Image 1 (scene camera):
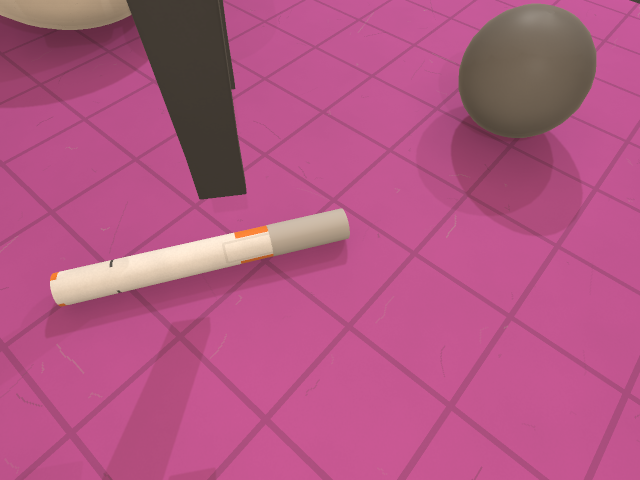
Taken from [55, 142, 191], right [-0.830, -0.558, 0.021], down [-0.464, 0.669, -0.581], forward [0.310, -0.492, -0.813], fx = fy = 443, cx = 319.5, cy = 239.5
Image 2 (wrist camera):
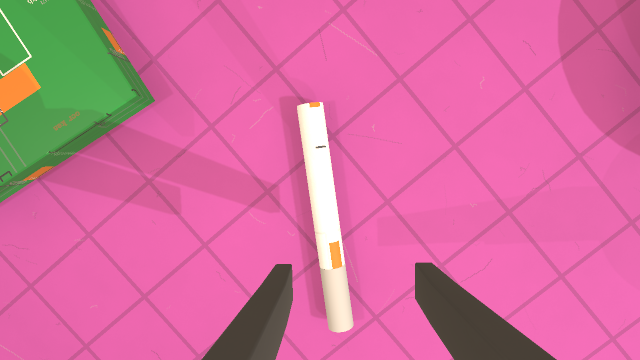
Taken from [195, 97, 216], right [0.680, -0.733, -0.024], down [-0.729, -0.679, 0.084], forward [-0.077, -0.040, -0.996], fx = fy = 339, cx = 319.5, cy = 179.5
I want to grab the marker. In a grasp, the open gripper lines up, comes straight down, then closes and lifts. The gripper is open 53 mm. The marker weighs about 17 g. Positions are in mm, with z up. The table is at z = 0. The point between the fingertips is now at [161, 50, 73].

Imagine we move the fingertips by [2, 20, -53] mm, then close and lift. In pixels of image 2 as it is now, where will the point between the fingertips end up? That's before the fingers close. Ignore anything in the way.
[323, 221]

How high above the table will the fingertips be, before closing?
20 mm

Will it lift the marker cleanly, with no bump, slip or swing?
No

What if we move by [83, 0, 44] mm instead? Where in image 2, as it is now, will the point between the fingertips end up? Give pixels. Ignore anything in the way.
[562, 136]

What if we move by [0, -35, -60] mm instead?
[388, 282]

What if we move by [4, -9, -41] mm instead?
[364, 259]

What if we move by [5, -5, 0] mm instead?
[368, 281]

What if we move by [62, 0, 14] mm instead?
[468, 181]

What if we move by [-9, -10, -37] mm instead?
[350, 278]
